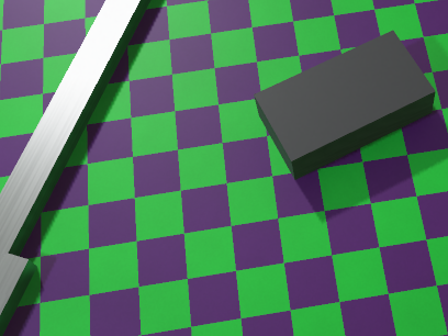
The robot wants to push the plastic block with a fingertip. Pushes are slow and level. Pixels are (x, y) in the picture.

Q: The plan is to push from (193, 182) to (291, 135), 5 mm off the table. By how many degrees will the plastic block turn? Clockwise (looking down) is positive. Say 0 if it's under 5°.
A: 0
